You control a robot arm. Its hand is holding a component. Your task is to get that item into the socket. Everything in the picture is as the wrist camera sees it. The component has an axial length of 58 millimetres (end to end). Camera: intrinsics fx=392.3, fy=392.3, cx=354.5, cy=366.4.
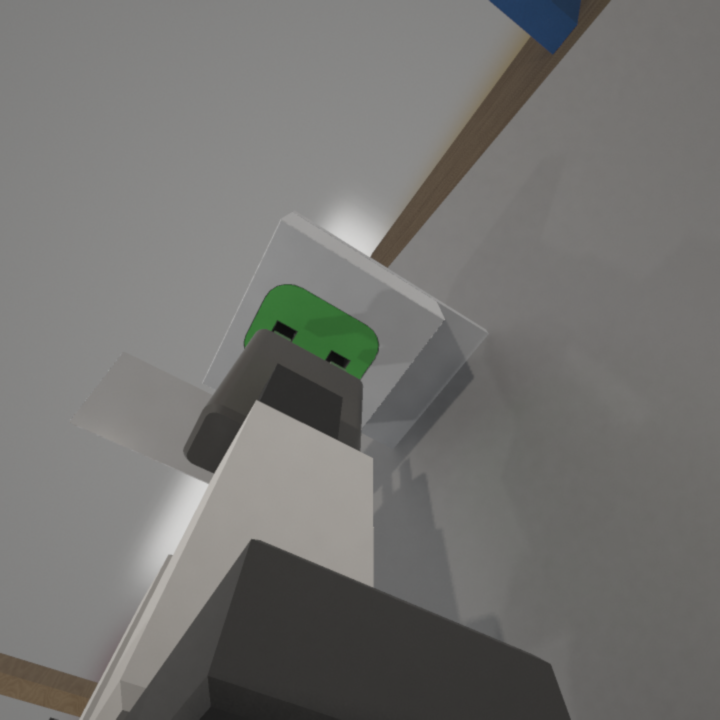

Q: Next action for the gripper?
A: It's lined up and straight, so push it straight in.

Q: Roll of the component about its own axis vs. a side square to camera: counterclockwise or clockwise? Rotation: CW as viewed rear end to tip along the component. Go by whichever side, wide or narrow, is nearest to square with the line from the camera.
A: clockwise

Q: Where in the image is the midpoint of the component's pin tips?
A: (309, 354)

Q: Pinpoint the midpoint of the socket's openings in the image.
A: (311, 347)

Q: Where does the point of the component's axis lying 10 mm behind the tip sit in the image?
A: (304, 367)

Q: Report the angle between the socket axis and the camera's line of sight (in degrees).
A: 26°

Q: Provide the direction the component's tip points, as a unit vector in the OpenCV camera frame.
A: [0.04, -0.46, 0.89]

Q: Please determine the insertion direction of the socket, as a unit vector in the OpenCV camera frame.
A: [0.04, -0.46, 0.89]

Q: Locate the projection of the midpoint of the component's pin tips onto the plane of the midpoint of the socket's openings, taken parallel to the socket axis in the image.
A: (311, 347)

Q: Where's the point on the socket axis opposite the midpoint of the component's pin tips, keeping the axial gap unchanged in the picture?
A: (308, 354)
